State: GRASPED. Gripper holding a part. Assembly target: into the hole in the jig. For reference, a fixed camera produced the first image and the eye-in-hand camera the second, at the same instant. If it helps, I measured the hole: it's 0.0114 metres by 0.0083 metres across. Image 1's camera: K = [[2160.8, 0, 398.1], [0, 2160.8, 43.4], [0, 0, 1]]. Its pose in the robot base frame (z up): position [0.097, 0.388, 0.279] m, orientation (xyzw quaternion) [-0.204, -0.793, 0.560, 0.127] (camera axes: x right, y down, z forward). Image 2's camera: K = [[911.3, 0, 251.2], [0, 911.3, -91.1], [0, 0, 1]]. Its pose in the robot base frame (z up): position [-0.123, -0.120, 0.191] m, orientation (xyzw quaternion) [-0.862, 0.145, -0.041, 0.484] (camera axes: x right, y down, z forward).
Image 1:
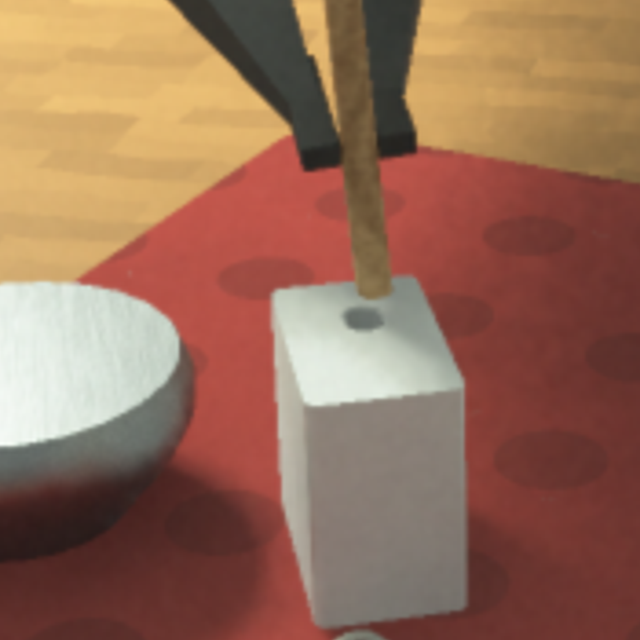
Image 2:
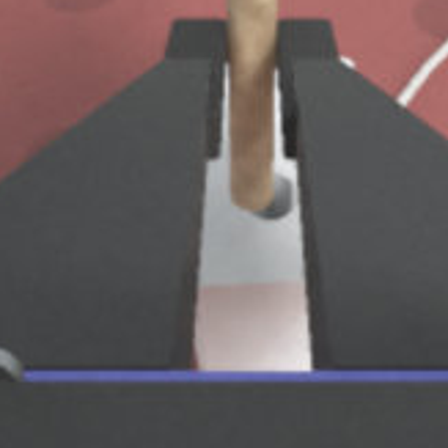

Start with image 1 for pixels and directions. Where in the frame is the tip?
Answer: (374, 288)
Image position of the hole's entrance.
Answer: (363, 318)
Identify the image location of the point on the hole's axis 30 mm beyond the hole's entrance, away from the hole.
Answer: (359, 196)
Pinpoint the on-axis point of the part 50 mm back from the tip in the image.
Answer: (351, 83)
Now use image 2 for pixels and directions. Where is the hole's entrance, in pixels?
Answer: (270, 193)
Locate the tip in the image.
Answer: (251, 186)
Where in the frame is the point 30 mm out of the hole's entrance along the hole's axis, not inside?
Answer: (260, 73)
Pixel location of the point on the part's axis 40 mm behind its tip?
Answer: (251, 14)
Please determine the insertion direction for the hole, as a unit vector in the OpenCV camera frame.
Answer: [0.07, 0.85, 0.53]
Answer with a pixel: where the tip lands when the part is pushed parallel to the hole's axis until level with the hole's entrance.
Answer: (253, 207)
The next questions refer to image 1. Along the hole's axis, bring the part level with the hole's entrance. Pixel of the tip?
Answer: (374, 310)
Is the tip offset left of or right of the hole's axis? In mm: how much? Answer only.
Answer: right, 2.6 mm
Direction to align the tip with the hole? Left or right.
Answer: left
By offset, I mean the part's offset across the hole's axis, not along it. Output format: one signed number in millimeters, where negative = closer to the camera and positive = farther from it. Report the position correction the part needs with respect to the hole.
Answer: -3.6
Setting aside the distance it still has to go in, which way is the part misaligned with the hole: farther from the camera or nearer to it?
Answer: Farther
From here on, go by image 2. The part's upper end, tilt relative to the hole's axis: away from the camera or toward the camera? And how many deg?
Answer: 0°
